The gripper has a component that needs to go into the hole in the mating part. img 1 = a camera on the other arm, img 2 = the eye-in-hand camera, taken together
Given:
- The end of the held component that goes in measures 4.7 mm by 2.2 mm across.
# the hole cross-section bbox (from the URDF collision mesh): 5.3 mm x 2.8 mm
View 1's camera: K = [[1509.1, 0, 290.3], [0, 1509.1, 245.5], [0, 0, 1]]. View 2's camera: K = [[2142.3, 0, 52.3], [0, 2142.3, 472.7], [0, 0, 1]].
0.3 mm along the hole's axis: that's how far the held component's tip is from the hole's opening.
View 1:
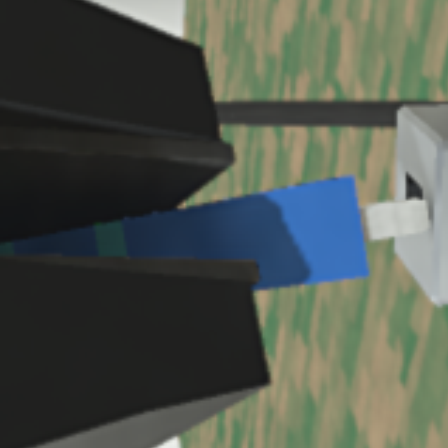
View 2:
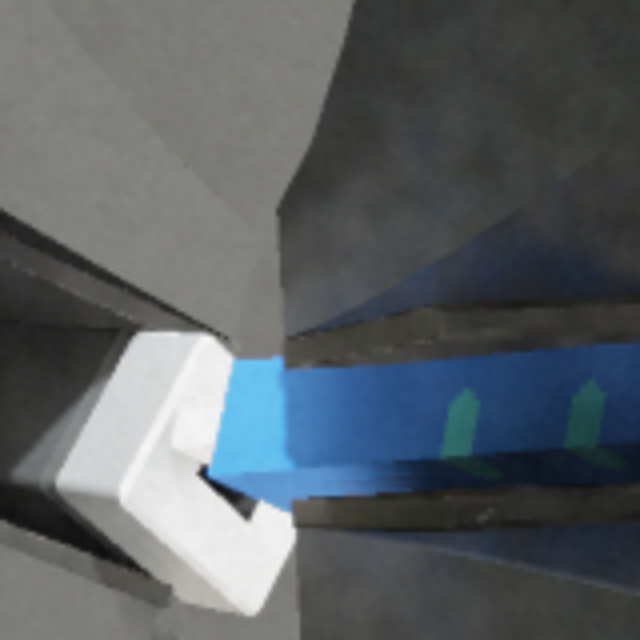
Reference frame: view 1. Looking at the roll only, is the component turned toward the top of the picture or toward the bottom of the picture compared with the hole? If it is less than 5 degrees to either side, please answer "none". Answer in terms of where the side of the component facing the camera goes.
up
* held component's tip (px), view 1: (421, 213)
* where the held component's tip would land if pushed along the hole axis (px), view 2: (194, 442)

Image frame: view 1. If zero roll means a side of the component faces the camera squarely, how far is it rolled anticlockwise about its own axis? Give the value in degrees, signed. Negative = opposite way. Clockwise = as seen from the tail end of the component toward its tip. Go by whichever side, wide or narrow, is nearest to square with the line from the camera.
-2

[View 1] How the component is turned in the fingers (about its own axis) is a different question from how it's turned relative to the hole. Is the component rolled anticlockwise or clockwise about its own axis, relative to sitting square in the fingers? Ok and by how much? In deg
21 degrees clockwise

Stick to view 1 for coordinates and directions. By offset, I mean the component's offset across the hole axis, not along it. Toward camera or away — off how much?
3.9 mm toward the camera.

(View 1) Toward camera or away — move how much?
3.9 mm away from the camera.

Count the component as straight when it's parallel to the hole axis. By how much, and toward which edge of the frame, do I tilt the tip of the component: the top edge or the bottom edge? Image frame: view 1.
8° toward the bottom edge

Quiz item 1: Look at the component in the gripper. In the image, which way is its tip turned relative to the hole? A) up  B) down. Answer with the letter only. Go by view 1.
A
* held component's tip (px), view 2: (198, 442)
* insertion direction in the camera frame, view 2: [-0.65, -0.10, 0.76]
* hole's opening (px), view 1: (413, 201)
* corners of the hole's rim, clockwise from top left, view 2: (218, 433), (269, 482), (248, 522), (197, 474)
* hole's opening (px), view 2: (234, 478)
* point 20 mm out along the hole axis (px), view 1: (130, 208)
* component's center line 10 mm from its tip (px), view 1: (277, 237)
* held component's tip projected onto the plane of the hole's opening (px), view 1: (425, 213)
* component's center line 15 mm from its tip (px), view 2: (402, 428)
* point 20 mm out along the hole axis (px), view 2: (508, 516)
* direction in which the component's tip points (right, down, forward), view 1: [0.98, -0.16, 0.14]
